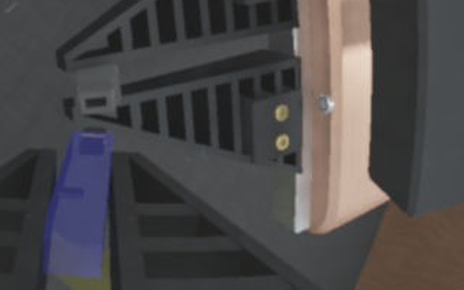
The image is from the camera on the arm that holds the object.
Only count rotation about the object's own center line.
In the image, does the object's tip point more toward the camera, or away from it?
Away
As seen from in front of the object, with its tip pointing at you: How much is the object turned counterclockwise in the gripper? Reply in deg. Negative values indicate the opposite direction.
0.0
